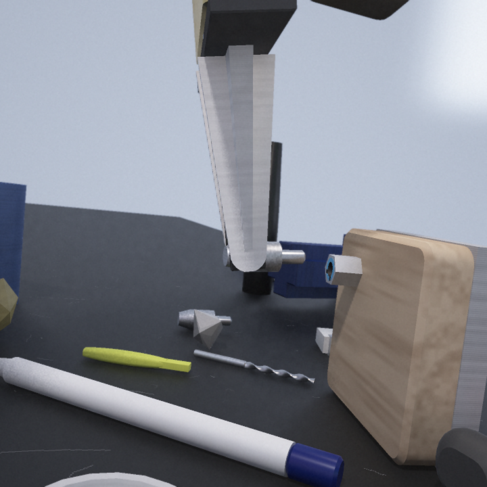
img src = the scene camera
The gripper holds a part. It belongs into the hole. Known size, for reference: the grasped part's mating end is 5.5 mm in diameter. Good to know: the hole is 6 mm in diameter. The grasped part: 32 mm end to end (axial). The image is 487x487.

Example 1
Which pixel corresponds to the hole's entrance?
(330, 269)

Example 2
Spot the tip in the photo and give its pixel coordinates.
(303, 257)

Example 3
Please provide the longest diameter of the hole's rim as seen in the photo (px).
15

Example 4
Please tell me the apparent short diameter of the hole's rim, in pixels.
5

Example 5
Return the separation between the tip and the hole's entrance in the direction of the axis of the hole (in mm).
11

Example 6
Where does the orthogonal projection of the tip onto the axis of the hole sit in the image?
(302, 266)

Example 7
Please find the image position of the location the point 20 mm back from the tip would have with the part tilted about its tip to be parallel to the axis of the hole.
(254, 252)

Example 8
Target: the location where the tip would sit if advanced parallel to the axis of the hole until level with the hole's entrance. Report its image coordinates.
(331, 259)

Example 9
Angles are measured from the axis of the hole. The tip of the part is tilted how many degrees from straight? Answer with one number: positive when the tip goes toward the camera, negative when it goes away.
-5.9°

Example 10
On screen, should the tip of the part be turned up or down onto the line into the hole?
down

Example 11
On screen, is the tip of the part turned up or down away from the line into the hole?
up

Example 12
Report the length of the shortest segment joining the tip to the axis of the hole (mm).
4

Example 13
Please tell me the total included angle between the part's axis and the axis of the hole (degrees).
7.1
